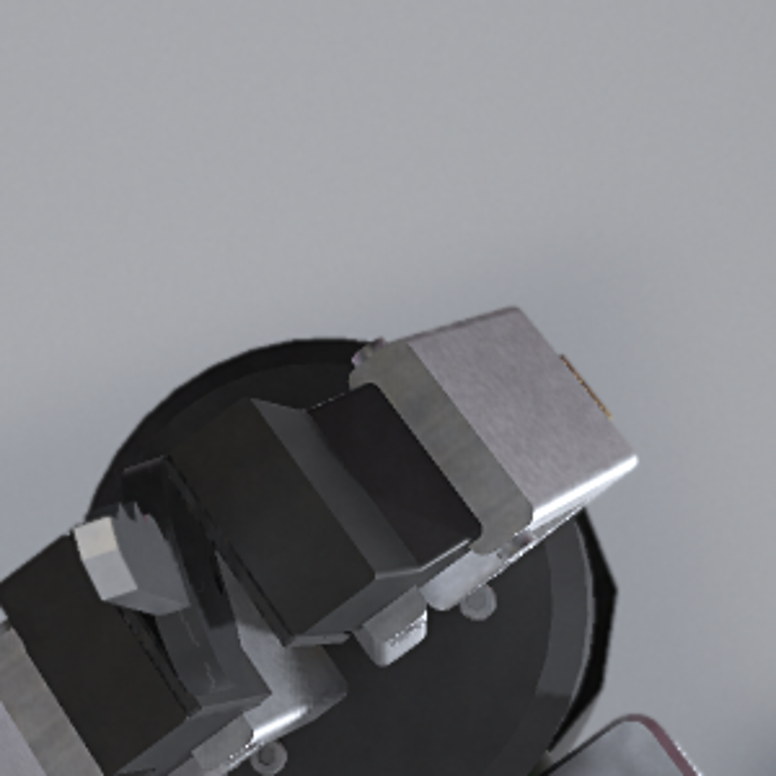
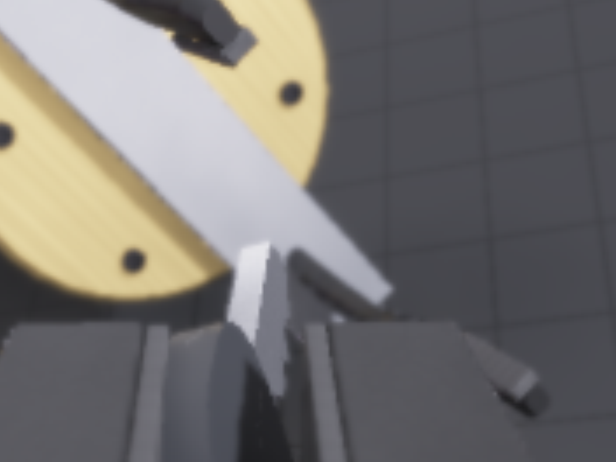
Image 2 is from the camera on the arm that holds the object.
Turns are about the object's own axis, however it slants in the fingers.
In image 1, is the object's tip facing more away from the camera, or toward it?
Toward
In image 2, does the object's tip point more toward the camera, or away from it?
Away
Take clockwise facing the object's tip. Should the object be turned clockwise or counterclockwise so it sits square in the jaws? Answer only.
Counterclockwise
